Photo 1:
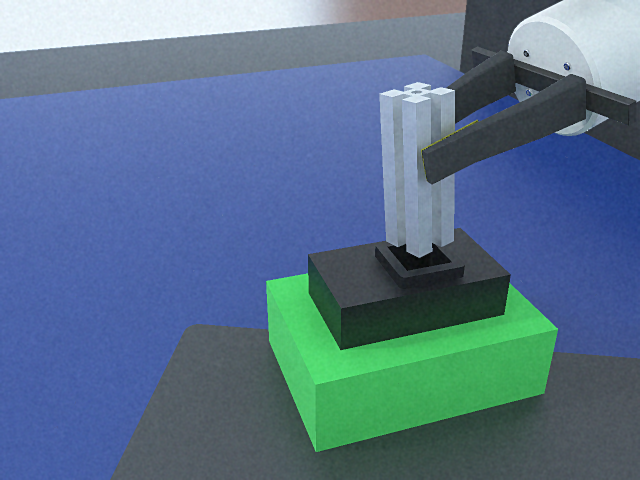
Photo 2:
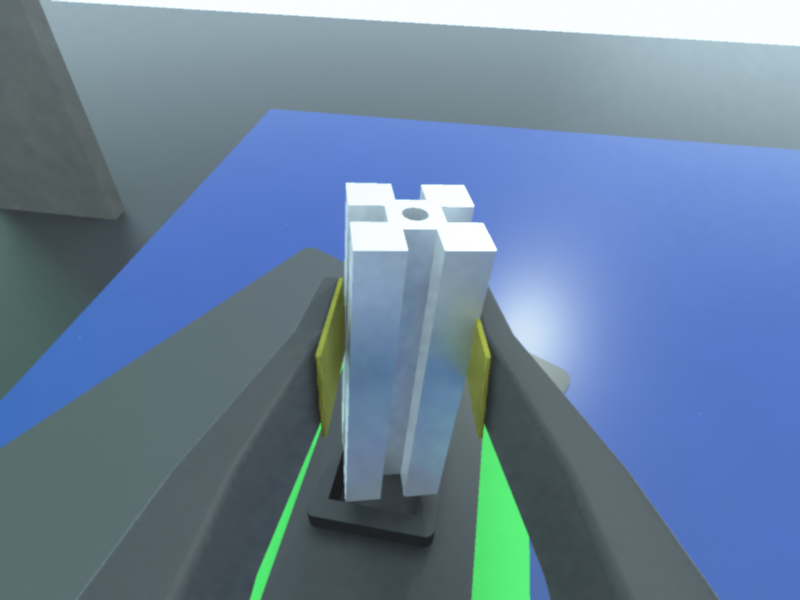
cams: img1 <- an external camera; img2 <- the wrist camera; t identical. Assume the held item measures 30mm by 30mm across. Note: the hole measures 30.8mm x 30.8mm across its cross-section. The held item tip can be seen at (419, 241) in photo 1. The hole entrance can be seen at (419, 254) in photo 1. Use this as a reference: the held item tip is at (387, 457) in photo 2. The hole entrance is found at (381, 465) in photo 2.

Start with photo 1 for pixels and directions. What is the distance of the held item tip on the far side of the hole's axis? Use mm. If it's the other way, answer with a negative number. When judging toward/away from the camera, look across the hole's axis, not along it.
2.5
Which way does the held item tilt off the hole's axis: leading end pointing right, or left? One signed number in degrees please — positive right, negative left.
5
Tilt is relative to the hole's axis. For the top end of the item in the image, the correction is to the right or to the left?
right
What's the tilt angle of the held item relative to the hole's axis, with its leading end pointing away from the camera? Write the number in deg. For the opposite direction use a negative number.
-1
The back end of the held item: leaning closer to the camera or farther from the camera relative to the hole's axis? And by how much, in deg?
Farther, 1°
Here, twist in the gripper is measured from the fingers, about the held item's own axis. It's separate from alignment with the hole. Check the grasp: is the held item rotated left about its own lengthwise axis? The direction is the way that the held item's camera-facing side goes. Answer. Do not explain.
No
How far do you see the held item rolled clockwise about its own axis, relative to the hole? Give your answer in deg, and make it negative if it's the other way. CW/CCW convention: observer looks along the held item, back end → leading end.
-18
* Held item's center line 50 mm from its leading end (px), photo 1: (418, 167)
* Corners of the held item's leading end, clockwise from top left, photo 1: (386, 241), (420, 226), (454, 241), (419, 257)
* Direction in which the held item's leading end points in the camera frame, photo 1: [0.09, 0.88, 0.46]
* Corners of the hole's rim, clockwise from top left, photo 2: (351, 423), (429, 436), (416, 515), (328, 499)
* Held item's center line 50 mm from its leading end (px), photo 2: (398, 355)
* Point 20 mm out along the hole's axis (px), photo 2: (380, 434)
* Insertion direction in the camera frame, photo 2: [-0.02, 0.75, 0.66]
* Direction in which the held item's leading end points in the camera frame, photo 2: [-0.09, 0.78, 0.62]
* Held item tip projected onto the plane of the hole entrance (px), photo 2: (387, 469)
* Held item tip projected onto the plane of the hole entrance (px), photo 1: (418, 252)
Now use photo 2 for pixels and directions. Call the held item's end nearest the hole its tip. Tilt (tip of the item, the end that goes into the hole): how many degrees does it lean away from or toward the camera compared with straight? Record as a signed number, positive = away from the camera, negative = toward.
-3°
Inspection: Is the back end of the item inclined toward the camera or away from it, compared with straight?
The back end is inclined 3° away from the camera.
